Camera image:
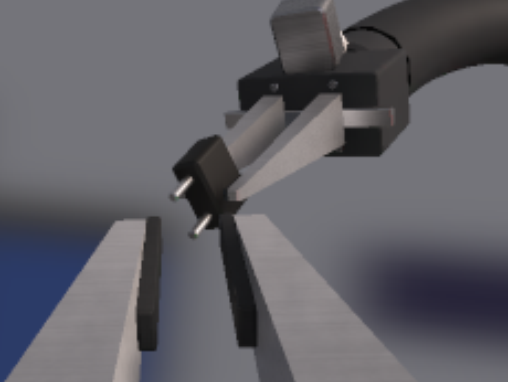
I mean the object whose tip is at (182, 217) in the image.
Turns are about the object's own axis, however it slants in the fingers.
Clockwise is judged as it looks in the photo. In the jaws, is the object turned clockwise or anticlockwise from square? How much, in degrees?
anticlockwise, 15°
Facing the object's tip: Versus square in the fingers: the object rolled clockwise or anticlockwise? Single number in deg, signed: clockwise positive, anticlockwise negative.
-15
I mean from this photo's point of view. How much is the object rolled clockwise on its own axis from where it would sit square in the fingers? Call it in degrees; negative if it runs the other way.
-15
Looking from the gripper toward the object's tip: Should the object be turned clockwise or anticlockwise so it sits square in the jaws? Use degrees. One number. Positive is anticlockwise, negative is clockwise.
15
